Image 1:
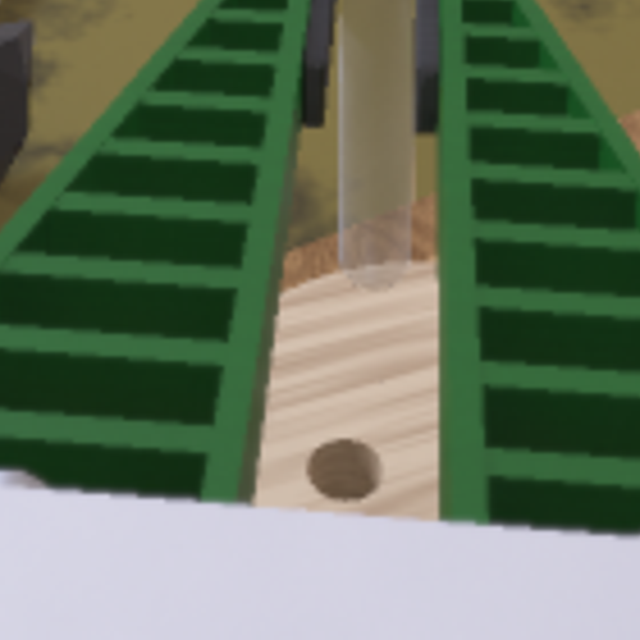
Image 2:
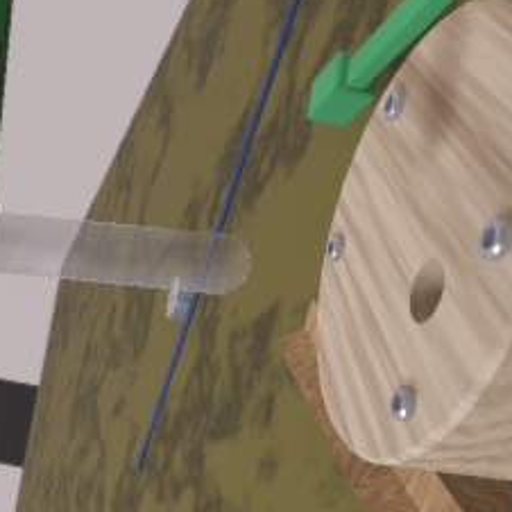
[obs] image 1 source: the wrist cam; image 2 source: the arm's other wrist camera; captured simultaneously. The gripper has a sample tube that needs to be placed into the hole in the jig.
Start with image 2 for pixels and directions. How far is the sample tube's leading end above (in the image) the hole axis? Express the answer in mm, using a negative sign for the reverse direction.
0.5
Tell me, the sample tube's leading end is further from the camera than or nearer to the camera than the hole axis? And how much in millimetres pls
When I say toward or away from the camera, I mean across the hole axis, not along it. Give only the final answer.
3.7 mm further
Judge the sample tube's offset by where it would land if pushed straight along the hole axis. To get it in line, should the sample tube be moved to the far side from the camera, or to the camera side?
To the camera side, 3.7 mm.
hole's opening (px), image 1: (345, 469)
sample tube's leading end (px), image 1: (374, 282)
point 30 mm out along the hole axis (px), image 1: (351, 247)
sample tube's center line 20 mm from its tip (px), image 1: (376, 128)
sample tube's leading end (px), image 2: (248, 267)
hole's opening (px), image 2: (426, 290)
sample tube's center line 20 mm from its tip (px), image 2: (110, 253)
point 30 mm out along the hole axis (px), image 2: (208, 266)
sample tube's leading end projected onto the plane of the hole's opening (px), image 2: (414, 285)
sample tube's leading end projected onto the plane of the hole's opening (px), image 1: (368, 453)
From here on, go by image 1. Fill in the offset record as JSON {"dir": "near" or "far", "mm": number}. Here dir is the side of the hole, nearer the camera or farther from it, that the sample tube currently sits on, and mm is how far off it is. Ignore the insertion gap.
{"dir": "far", "mm": 2.6}
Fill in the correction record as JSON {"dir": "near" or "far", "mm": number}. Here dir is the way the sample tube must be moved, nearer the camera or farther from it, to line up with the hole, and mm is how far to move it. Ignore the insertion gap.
{"dir": "near", "mm": 2.6}
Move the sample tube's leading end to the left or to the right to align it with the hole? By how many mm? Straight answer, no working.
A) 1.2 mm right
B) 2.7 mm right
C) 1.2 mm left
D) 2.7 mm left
D
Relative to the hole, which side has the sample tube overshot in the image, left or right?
Right
